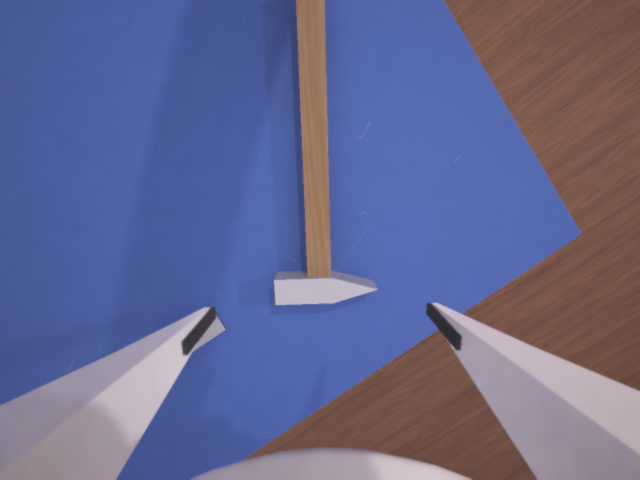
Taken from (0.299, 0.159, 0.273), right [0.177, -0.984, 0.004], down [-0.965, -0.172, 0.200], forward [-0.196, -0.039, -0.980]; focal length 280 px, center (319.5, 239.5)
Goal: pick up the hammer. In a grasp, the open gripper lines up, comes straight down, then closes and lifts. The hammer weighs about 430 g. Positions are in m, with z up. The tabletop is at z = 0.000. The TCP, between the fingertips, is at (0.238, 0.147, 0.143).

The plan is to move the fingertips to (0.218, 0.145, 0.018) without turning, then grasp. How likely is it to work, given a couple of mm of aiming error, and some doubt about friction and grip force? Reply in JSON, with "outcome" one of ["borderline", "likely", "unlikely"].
{"outcome": "borderline"}
